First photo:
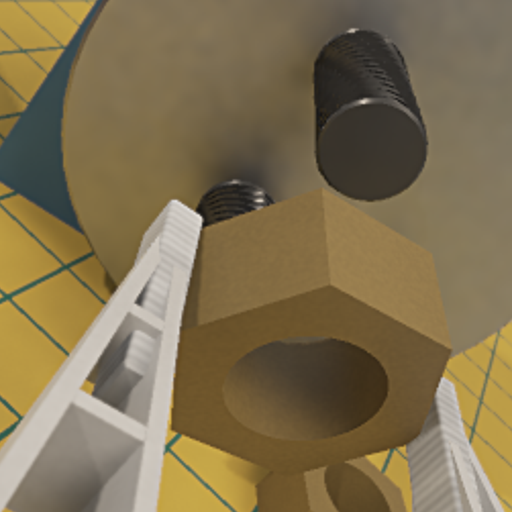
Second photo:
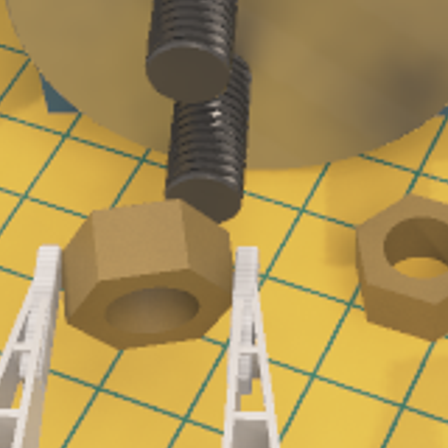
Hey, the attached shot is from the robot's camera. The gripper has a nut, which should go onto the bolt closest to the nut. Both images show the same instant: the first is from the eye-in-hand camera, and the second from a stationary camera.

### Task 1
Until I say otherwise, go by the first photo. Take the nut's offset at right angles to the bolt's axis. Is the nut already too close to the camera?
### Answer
No
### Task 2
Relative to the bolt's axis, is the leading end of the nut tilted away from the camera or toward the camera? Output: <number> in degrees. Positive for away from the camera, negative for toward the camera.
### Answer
-13
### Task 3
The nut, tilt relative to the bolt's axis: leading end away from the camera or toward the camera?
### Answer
Toward
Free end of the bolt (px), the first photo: (372, 152)
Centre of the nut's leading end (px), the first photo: (300, 292)
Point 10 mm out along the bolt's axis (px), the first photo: (376, 177)
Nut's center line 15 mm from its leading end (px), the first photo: (305, 379)
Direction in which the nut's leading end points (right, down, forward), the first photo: [-0.04, -0.69, 0.72]
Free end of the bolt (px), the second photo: (188, 75)
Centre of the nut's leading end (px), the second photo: (144, 242)
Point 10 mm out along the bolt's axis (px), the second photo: (184, 108)
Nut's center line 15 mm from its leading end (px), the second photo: (151, 302)
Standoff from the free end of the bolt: 40.0 mm
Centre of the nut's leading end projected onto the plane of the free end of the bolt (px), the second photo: (159, 106)
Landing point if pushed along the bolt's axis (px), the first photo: (302, 170)
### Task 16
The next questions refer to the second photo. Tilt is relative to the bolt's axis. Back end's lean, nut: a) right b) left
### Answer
a
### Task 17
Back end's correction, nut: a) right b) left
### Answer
b
